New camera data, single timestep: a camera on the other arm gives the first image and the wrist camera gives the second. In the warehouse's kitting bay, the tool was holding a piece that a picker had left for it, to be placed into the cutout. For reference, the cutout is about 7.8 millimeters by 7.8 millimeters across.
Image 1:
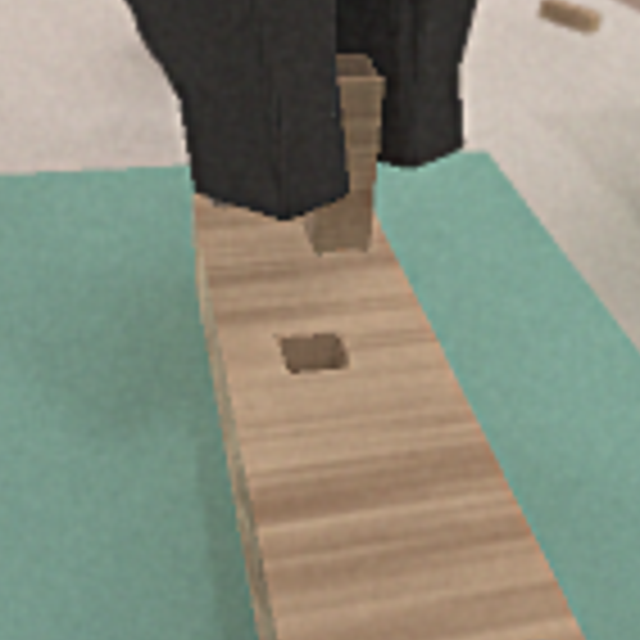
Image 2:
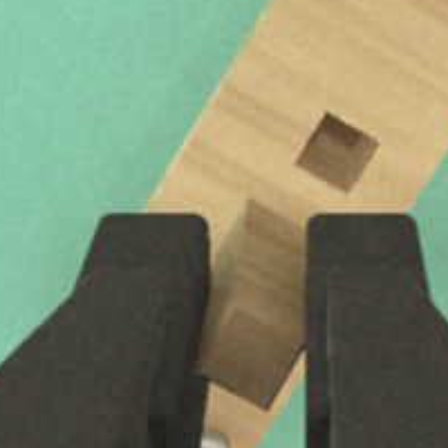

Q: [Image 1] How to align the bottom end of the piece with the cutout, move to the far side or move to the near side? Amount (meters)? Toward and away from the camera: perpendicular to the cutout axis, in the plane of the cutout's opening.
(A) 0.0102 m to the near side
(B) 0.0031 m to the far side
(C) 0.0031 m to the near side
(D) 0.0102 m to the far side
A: A
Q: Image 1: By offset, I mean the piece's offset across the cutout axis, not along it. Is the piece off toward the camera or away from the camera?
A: away from the camera
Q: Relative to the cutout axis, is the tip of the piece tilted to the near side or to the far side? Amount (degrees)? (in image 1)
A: Far side, 3.3°
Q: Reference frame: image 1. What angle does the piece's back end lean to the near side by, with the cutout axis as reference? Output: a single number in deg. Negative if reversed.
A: +3.3
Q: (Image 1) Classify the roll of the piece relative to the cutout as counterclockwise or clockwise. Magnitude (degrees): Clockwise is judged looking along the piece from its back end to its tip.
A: Counterclockwise, 1.4°
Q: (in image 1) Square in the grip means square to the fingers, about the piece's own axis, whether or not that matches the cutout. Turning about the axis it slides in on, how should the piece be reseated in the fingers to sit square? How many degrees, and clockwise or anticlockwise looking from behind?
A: 29.6 degrees anticlockwise
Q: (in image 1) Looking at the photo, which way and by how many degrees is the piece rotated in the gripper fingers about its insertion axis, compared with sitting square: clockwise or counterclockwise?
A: clockwise, 29.6°
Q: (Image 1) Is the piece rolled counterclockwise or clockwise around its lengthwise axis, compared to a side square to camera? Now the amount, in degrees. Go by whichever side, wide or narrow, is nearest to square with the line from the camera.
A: Unclear from this view: probably between 7.0° clockwise and 24.0° counterclockwise. I'd look again from closer, or from another side.
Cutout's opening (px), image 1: (313, 350)
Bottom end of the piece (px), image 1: (335, 238)
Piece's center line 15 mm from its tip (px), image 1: (341, 135)
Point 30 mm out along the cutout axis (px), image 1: (320, 133)
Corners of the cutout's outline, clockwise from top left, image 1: (277, 335), (337, 330), (350, 365), (288, 372)
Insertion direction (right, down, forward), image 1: [-0.08, 0.86, 0.51]
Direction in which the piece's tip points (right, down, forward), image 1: [-0.09, 0.83, 0.56]
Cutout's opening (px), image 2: (337, 154)
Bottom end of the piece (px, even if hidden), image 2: (261, 239)
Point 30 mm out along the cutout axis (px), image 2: (344, 276)
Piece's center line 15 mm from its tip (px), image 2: (255, 304)
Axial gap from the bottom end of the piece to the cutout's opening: 0.0107 m
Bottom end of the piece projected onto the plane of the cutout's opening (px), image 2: (267, 200)
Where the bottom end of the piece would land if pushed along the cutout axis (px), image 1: (332, 306)
